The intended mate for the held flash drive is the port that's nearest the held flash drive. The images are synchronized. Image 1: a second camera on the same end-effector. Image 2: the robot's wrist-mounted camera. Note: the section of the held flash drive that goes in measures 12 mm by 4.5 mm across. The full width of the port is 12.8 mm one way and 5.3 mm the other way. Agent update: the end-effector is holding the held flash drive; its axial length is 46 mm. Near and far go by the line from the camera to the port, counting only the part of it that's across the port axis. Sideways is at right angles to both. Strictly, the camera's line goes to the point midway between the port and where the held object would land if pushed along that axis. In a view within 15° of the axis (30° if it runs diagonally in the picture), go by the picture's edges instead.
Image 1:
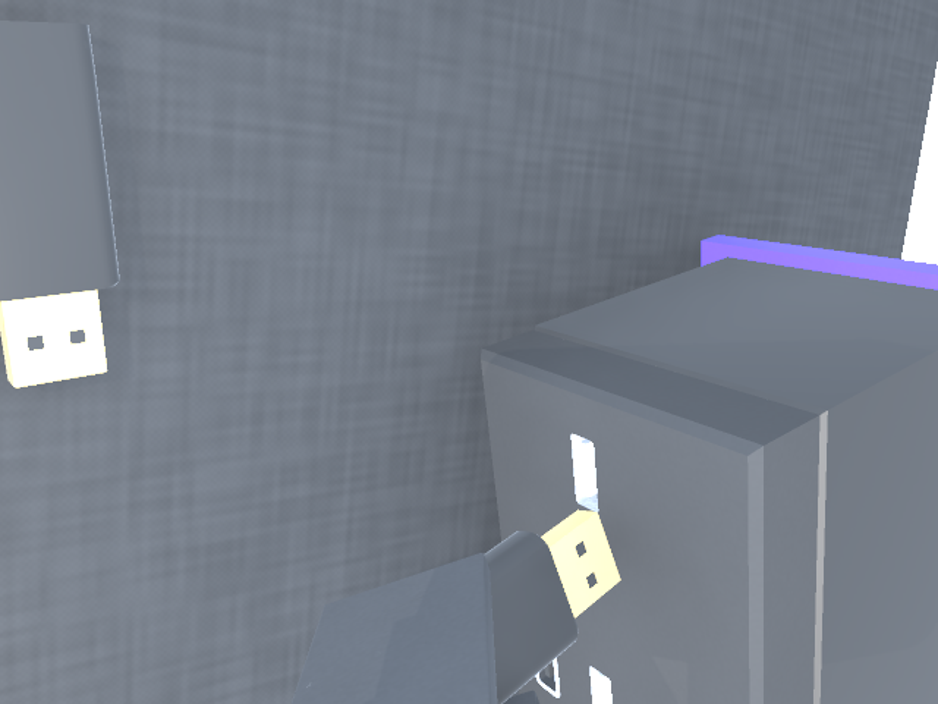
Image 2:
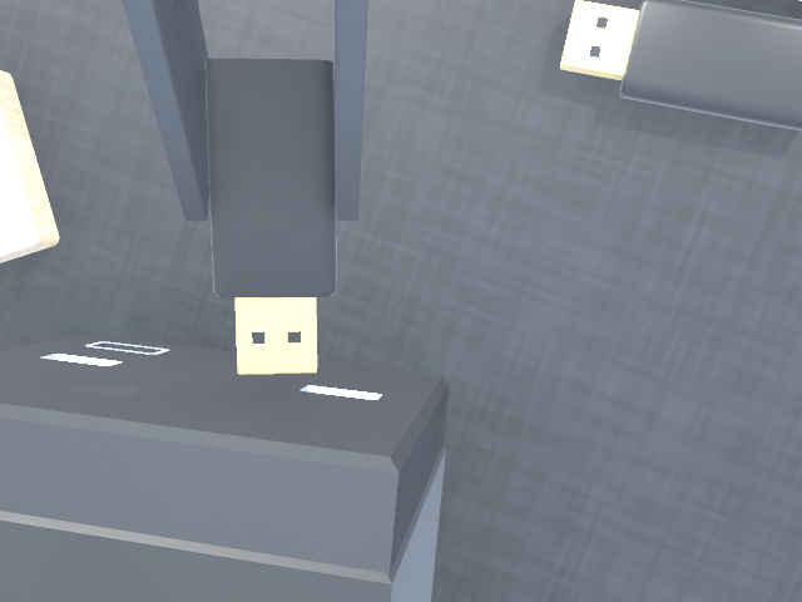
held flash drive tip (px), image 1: x=599, y=544
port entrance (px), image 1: x=584, y=473
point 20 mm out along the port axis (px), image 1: x=486, y=521
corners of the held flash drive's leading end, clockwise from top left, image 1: x=577, y=509, x=598, y=511, x=622, y=580, x=601, y=576
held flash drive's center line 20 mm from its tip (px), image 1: x=510, y=613
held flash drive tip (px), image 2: x=278, y=370
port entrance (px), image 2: x=341, y=392
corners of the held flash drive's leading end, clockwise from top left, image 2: x=240, y=367, x=317, y=365, x=317, y=373, x=237, y=375
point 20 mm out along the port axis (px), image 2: x=352, y=269
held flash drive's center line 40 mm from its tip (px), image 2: x=271, y=103
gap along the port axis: 3.6 mm
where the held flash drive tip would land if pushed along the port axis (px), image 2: x=276, y=393
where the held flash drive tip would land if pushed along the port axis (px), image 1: x=616, y=535

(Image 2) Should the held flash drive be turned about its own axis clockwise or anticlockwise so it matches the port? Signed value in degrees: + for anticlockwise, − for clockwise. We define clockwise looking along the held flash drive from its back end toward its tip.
-15.0

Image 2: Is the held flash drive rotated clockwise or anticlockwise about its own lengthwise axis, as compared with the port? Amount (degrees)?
anticlockwise, 15.0°

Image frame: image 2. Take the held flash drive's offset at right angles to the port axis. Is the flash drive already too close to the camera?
Yes

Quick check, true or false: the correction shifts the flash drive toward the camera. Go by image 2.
False

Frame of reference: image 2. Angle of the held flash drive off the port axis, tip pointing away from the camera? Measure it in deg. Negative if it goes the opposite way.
4.5

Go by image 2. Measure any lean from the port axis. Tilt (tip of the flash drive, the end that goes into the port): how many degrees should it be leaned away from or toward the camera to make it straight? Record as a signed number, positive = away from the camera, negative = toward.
-4.5°

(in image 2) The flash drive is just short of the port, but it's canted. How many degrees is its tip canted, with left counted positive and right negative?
-5.6°

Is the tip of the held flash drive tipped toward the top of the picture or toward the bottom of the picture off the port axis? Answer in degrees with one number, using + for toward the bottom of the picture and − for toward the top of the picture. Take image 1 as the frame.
-6.9
